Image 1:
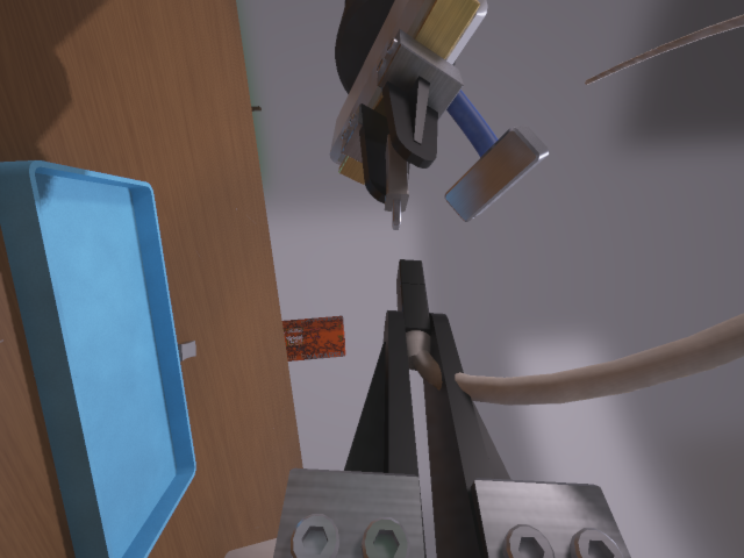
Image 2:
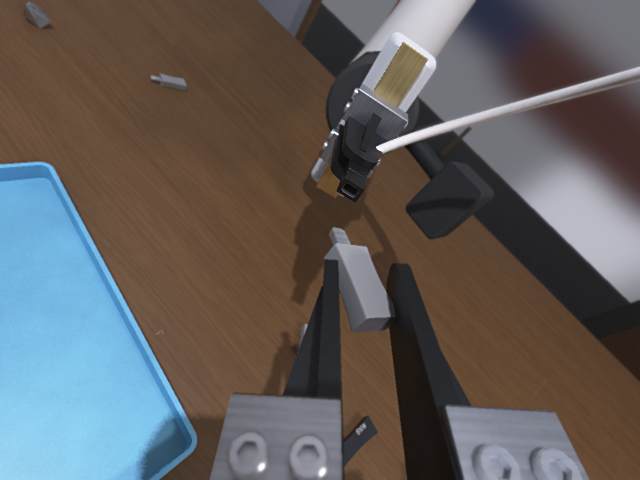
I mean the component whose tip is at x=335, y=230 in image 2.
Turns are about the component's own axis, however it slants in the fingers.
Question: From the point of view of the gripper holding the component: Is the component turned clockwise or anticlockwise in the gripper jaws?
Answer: Clockwise

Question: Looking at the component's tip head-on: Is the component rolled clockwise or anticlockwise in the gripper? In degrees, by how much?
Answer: 28.1° anticlockwise

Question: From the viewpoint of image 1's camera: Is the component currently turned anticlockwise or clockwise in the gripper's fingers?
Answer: Anticlockwise

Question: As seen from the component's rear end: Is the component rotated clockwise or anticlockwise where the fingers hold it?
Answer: Clockwise
